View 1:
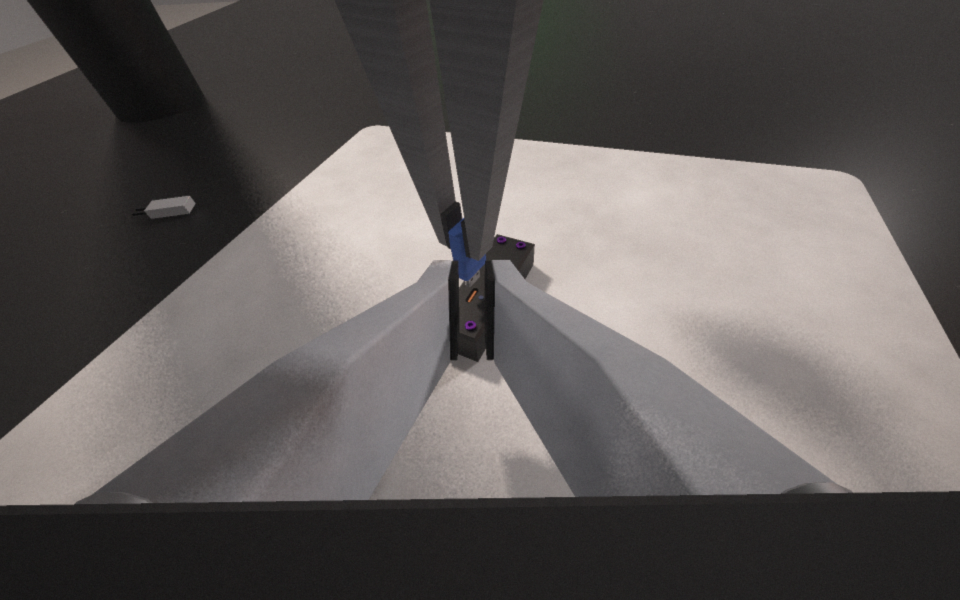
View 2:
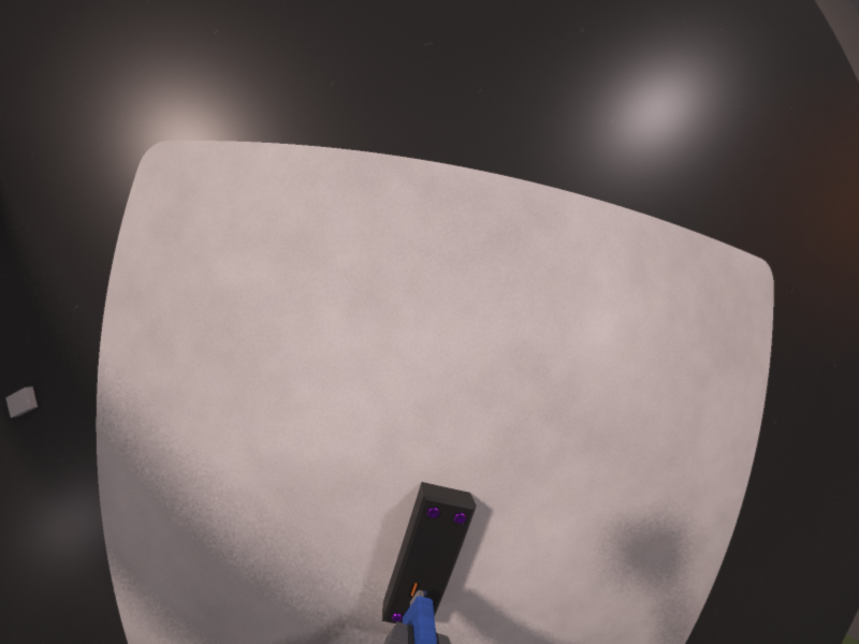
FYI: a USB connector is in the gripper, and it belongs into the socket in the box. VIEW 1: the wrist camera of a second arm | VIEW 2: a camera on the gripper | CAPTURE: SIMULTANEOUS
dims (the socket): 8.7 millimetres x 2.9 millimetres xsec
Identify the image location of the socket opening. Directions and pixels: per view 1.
(472,295)
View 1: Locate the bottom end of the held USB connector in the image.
(473,280)
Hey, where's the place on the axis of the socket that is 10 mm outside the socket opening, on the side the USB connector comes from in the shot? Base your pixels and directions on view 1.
(470,278)
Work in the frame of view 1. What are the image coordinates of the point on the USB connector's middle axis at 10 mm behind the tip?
(470,263)
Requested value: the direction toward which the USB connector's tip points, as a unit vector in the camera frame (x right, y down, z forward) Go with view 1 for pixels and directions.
[0.08, 0.63, 0.77]
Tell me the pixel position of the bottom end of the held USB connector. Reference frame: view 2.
(416,597)
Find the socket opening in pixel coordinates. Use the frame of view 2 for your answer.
(414,590)
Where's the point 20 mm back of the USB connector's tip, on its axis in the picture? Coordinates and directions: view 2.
(418,632)
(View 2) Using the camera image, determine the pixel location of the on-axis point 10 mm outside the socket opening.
(415,605)
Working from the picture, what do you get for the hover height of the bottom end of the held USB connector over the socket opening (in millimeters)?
6.9 mm
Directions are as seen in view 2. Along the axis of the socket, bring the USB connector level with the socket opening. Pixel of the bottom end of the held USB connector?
(415,587)
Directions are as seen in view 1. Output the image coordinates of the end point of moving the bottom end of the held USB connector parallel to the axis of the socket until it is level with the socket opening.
(474,292)
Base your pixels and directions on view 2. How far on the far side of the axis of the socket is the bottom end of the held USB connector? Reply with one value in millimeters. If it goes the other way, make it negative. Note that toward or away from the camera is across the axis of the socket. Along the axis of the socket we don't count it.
-1.8
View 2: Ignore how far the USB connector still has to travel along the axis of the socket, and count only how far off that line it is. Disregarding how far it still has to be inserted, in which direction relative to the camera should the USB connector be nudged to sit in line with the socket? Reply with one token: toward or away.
away
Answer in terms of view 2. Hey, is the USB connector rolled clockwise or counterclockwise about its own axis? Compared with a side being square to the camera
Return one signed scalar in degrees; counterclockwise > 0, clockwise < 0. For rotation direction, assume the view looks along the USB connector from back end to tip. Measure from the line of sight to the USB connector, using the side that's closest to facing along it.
-28
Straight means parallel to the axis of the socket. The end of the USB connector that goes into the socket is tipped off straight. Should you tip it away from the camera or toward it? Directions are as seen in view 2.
away
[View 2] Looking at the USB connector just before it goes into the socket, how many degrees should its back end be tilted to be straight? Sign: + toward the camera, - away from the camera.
+2°
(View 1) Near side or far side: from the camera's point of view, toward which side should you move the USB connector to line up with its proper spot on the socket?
Near side
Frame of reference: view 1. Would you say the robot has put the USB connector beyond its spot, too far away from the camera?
Yes
